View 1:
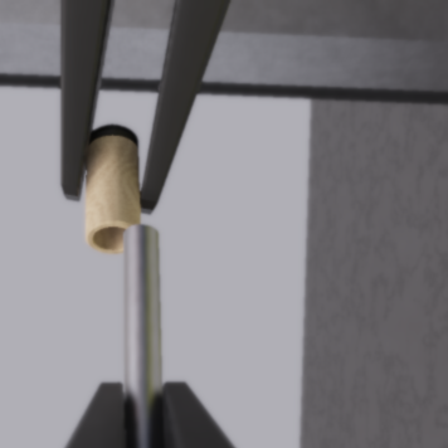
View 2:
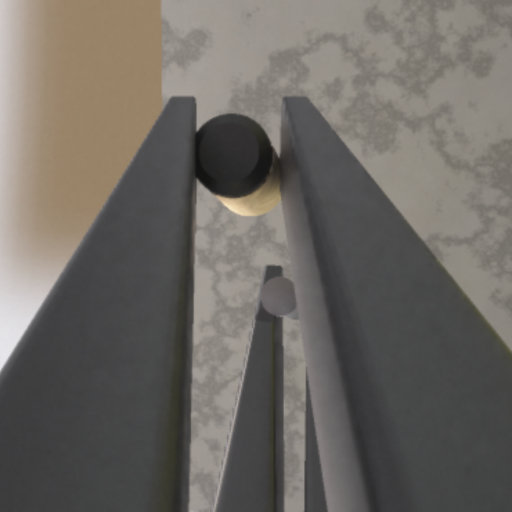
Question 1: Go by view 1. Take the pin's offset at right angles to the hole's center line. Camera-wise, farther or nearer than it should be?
Nearer
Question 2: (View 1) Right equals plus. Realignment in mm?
-5.2 mm
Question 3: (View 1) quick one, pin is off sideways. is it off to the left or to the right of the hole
to the right
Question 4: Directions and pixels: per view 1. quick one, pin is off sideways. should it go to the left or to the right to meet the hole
to the left
